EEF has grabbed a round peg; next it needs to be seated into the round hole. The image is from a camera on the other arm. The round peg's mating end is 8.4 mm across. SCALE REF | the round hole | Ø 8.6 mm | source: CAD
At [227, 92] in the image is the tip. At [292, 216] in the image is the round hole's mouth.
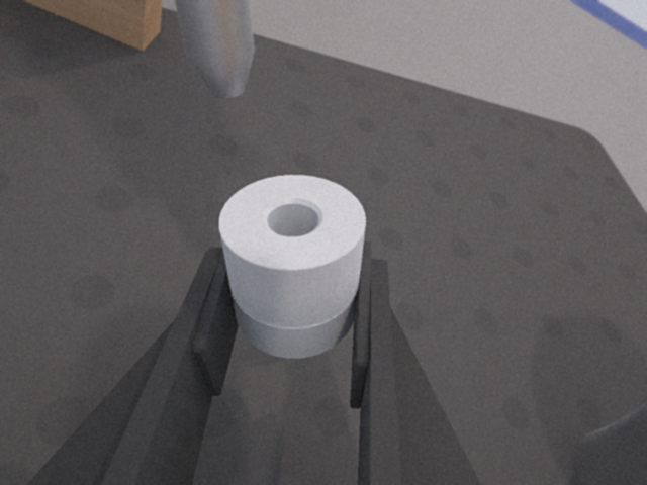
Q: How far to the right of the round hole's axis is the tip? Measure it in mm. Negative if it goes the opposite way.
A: -8

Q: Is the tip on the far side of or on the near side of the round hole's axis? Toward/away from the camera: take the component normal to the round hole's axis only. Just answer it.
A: Far side

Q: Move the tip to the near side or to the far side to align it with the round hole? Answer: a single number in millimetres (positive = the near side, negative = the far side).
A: 1

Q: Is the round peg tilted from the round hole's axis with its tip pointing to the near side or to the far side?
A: Near side

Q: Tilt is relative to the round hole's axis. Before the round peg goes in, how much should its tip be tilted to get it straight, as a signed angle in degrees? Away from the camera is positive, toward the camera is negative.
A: +7°

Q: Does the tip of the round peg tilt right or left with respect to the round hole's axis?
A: Right

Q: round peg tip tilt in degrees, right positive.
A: 3
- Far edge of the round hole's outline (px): [290, 200]
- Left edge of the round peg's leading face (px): [211, 94]
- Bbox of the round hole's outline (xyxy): [266, 200, 319, 234]
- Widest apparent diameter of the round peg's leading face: 32 px
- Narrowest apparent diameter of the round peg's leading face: 10 px
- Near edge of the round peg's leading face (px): [227, 98]
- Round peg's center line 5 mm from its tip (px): [221, 52]
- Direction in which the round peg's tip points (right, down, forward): [0.04, 0.80, 0.60]
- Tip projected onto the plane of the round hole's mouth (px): [244, 214]
